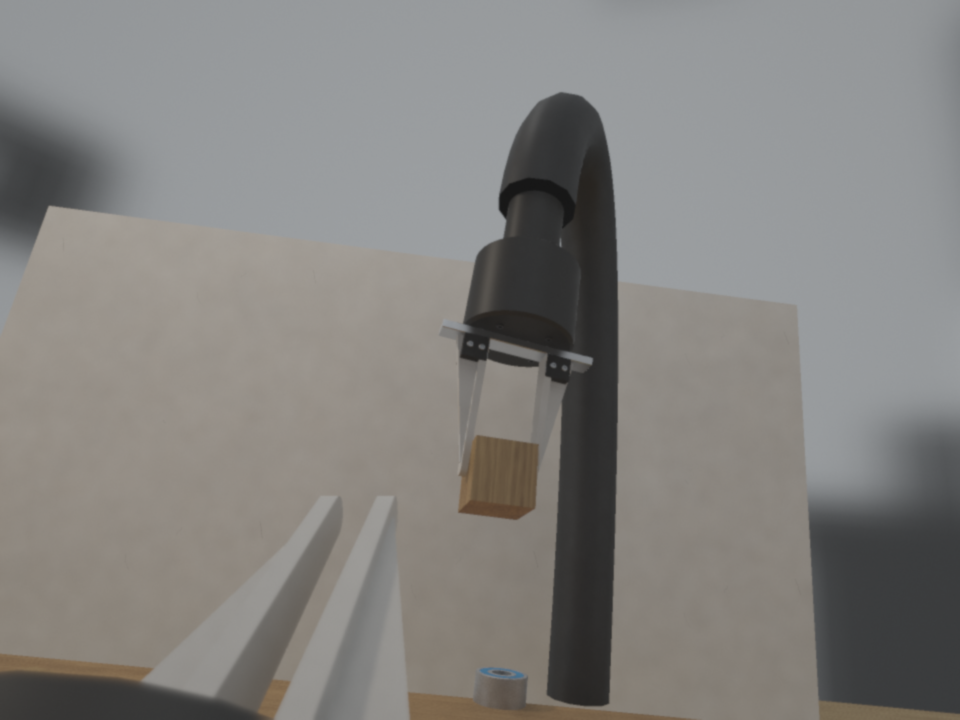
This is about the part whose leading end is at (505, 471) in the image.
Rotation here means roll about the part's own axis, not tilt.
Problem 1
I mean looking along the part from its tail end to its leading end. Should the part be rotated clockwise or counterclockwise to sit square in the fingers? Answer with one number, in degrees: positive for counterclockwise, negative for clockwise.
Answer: 3.8
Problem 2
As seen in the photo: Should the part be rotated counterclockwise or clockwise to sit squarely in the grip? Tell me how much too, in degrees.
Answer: 3.8° clockwise
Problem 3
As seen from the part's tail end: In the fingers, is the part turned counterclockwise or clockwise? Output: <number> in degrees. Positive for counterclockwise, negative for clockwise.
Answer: -3.8
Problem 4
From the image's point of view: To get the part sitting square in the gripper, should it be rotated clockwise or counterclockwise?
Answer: Clockwise
